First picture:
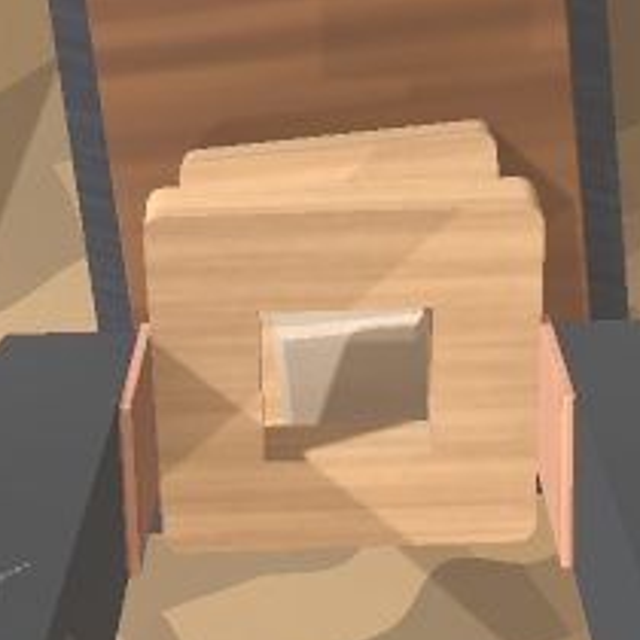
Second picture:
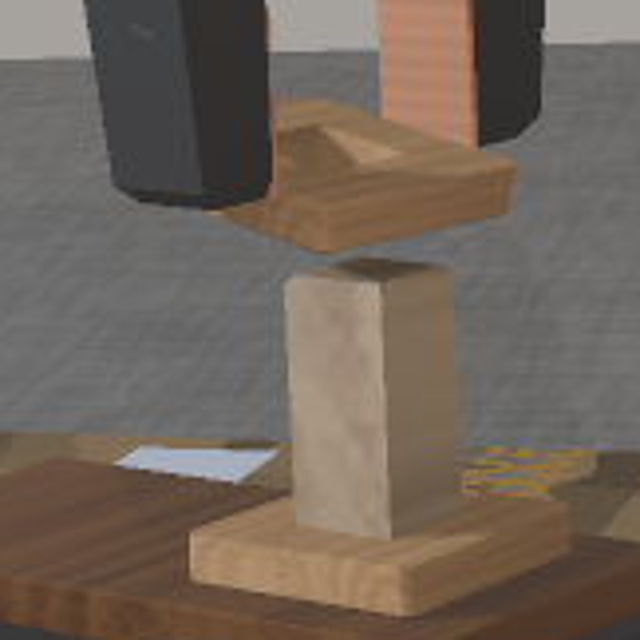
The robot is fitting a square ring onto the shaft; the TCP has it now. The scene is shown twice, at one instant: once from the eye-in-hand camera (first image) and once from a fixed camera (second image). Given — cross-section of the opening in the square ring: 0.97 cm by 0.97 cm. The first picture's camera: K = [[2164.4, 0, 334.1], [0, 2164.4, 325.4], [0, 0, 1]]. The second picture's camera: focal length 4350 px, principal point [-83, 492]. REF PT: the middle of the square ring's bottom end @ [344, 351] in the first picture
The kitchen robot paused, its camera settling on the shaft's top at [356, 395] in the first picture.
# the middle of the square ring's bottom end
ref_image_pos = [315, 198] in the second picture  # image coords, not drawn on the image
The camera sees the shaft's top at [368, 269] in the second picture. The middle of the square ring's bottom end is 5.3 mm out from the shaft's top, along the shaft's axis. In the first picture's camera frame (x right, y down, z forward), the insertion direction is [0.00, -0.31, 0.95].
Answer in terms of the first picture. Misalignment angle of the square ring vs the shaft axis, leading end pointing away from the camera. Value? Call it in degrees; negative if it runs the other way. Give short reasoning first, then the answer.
If it were straight, the square ring would be seen about 19° from end-on
It's seen about 29° from end-on
Its rear end leans 29 - 19 = 10° farther from the camera, so its leading end points closer to the camera
So: -10

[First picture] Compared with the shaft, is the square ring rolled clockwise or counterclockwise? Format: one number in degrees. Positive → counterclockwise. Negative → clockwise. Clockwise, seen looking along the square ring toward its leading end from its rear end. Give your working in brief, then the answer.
Across its leading end, its midline runs from [157, 357] to [531, 345]
Matched to the shaft, that would run from [158, 371] to [531, 331]
So it's rolled about 5° clockwise
So: -5

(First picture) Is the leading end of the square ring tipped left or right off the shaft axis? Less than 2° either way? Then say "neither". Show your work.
Leading end at [344, 351]
10 mm back along its center line: [351, 440]
If it were straight, that would be at [346, 411]
The difference has a component of 4.2 px right
At about 18.49 px/mm, that's 4.2 / 18.49 = 0.2 mm
Its rear end leans asin(0.2 / 10) = 1° that way, so its leading end points left
So: neither

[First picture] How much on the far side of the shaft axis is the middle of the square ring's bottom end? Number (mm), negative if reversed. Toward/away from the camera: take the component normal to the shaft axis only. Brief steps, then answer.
The first picture: leading end at [344, 351], shaft at [356, 395]
The second picture: leading end at [315, 198], shaft at [368, 269]
Let g be the gap along the axis, d the offset away from the first picture's camera, and s the offset to the right in the first picture
s ≈ -0.6 mm
In the first picture it looks -2.6 mm out along the axis: 0.34 g + 0.94 d + 0.01 s = -2.6
In the second picture it looks 5.7 mm out along the axis: 0.98 g - 0.13 d + 0.14 s = 5.7
Solving: g = 5.3 mm, d = -4.7 mm
So: -4.7
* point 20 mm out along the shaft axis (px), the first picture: [360, 525]
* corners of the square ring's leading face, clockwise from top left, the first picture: [145, 186], [536, 174], [527, 503], [167, 515]
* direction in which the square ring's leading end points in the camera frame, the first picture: [-0.03, -0.47, 0.88]
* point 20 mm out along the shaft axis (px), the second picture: [357, 11]
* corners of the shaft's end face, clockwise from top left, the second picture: [295, 275], [358, 256], [441, 264], [378, 283]
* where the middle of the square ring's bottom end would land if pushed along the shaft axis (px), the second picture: [318, 265]
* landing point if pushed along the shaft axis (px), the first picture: [344, 323]
